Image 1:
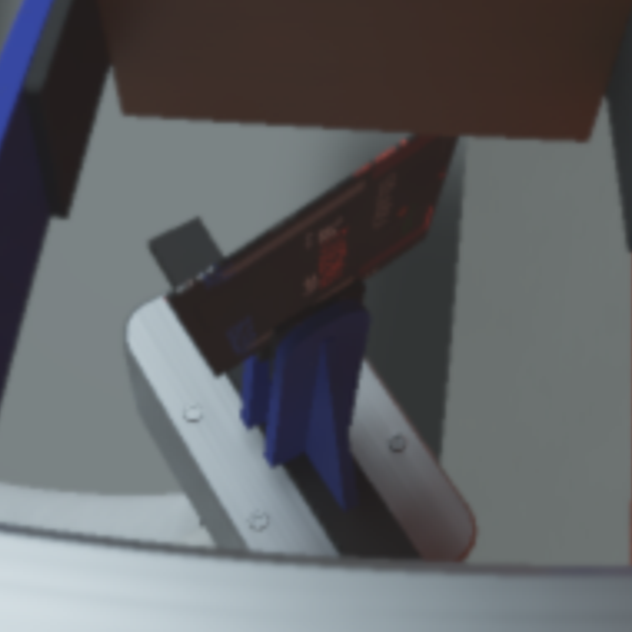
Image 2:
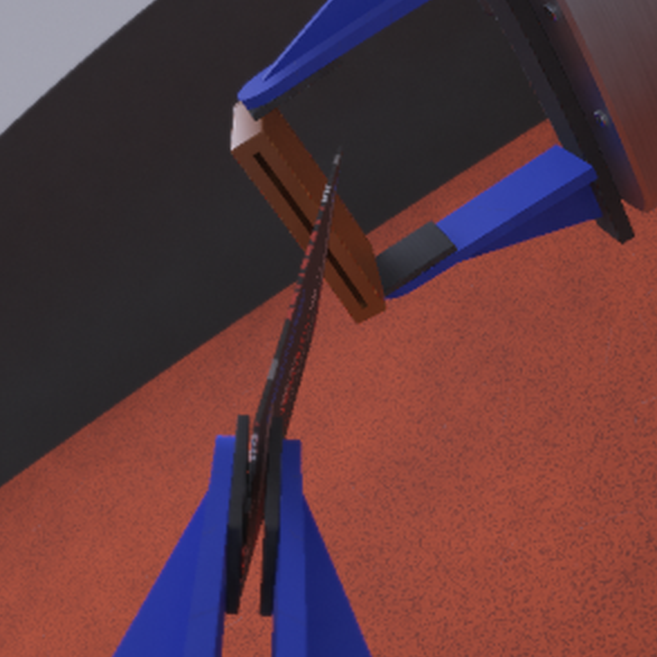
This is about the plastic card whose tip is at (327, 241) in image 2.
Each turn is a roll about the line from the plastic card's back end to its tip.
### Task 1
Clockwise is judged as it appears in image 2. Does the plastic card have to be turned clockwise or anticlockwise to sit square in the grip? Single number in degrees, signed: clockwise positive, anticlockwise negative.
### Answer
-2

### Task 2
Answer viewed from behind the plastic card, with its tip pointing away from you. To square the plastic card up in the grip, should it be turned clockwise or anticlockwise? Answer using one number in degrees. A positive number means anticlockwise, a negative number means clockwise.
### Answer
2
